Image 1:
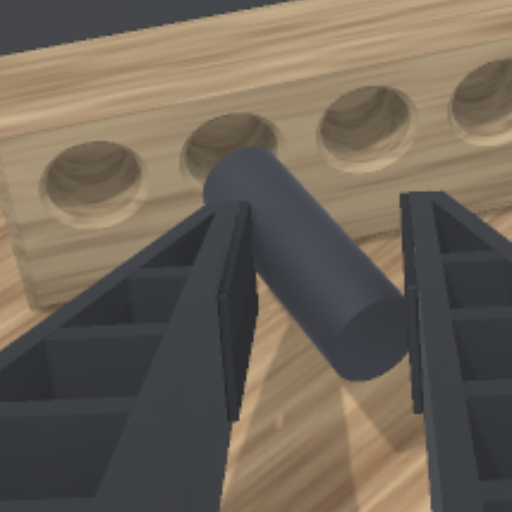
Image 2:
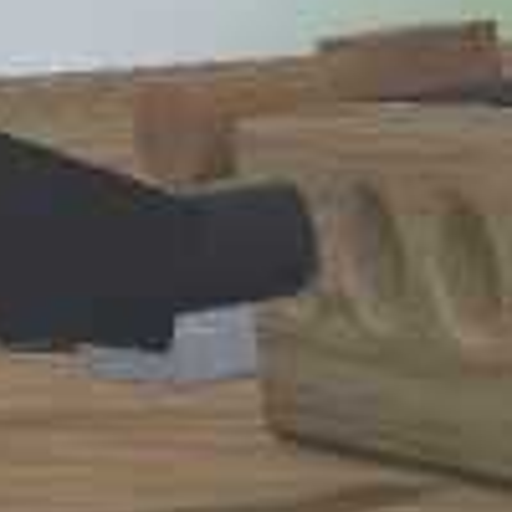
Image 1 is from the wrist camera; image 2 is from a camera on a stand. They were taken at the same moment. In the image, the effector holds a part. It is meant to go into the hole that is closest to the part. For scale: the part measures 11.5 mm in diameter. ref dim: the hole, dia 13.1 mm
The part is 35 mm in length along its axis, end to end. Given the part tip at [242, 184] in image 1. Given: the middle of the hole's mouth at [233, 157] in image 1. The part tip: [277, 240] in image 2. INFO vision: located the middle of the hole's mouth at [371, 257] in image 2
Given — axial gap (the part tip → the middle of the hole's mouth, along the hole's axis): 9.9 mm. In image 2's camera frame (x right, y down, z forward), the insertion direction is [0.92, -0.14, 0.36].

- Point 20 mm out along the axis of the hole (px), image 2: [189, 287]

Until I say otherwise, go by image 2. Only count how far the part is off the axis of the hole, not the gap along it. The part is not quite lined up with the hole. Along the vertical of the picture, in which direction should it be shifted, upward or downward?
Downward

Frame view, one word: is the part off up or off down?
up
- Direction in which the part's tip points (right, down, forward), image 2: [0.79, -0.11, 0.60]
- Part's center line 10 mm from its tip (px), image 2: [200, 252]
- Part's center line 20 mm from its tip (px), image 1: [314, 268]

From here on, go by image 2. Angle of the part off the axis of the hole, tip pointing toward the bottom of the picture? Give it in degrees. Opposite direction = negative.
0
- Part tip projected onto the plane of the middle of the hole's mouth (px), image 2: [367, 226]

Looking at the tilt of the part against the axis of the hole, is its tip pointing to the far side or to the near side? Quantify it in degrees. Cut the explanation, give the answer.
16° to the far side

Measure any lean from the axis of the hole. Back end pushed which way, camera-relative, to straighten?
Away from the camera.
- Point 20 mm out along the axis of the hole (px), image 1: [261, 251]
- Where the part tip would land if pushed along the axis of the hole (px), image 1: [229, 140]
